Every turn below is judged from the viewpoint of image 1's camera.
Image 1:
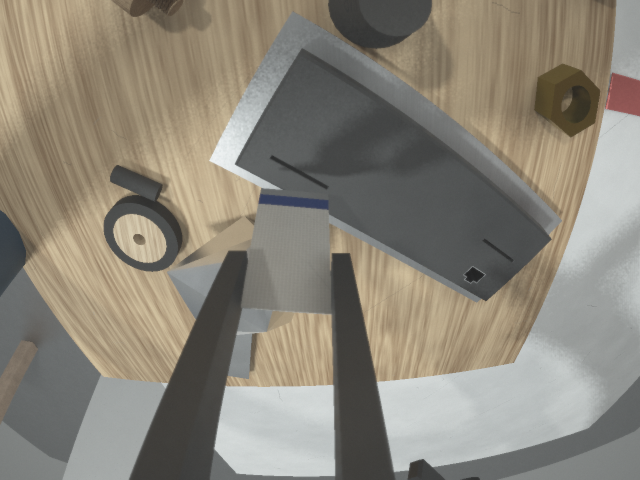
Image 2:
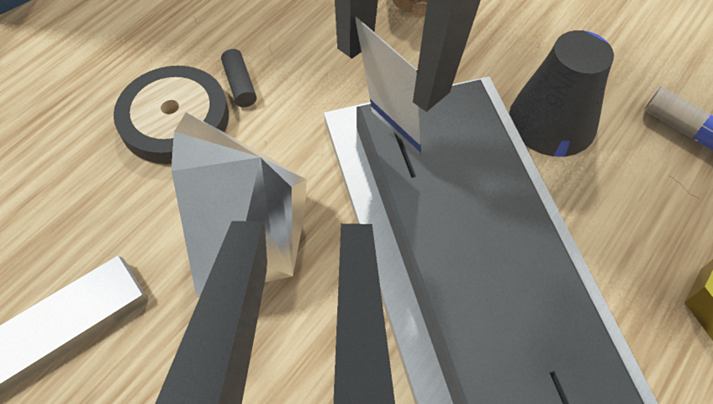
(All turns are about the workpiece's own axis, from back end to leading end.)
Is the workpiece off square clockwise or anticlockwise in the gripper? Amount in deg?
6° clockwise
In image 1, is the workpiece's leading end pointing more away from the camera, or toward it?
away
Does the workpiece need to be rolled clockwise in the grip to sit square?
no
